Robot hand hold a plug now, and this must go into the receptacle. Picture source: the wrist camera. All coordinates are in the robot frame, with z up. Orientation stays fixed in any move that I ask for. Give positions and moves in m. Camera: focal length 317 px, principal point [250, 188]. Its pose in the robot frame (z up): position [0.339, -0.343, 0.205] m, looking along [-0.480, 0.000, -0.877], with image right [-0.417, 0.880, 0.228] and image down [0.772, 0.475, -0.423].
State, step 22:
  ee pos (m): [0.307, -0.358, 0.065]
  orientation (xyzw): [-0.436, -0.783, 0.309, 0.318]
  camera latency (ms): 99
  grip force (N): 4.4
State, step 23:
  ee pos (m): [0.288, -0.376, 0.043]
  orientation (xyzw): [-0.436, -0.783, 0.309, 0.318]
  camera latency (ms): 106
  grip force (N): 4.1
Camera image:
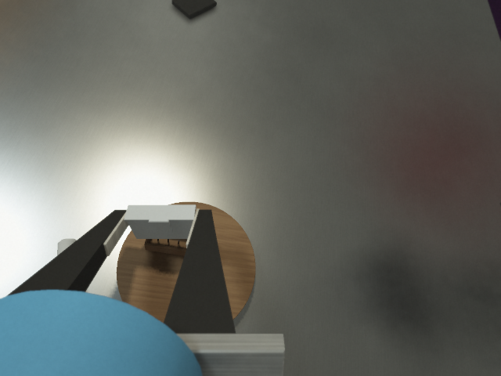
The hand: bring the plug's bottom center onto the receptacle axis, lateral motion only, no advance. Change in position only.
[-0.001, 0.006, 0.000]
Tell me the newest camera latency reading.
106 ms
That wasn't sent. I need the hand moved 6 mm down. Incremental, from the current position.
[0.000, 0.000, -0.006]
